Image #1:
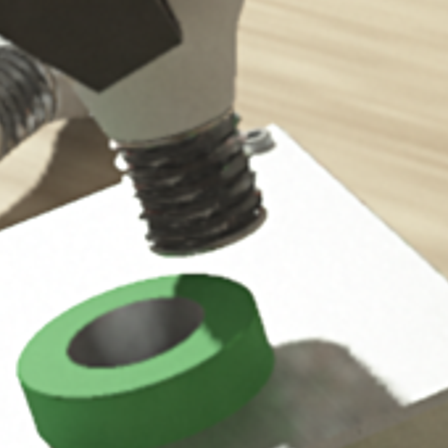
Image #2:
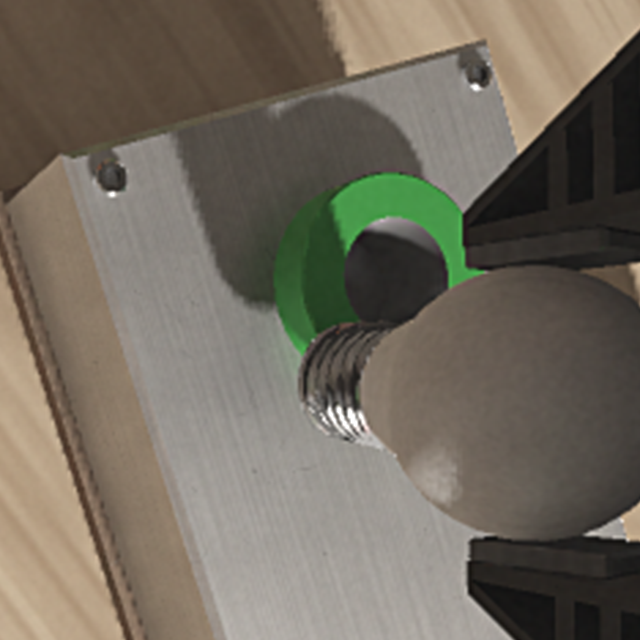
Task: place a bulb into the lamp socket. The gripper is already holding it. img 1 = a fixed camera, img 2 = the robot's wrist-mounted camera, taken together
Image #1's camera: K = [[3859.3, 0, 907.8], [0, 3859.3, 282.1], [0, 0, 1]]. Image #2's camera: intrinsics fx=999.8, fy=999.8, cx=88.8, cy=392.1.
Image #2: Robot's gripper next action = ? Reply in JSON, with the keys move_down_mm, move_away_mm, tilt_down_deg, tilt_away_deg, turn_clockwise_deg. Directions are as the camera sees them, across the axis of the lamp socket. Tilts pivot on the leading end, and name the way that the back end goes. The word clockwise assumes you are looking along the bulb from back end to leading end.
{"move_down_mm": -13.7, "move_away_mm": 12.9, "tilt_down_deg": -5, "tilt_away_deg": 0, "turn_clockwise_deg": 0}
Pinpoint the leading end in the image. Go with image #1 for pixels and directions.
[209, 234]
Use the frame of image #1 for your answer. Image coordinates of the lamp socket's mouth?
[135, 332]
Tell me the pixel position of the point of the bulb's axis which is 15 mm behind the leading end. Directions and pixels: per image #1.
[175, 128]
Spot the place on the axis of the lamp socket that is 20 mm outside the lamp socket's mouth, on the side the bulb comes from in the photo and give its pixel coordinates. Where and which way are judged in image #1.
[88, 194]
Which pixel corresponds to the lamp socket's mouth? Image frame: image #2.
[397, 277]
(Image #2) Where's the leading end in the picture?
[346, 380]
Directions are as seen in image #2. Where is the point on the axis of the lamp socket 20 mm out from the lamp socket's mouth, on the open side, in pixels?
[488, 258]
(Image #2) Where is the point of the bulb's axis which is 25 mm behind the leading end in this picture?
[462, 394]
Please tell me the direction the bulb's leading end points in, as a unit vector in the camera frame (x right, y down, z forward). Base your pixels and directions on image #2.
[-0.30, -0.08, 0.95]
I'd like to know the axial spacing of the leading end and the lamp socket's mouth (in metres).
0.0037
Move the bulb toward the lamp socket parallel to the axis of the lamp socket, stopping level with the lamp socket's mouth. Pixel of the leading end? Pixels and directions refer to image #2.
[333, 381]
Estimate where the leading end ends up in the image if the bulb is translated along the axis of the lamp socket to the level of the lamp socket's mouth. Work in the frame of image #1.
[217, 258]
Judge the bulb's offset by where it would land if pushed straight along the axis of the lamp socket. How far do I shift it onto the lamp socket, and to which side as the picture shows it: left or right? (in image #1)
12.8 mm to the left
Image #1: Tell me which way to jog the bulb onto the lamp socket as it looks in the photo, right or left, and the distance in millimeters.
Left, 12.8 millimeters
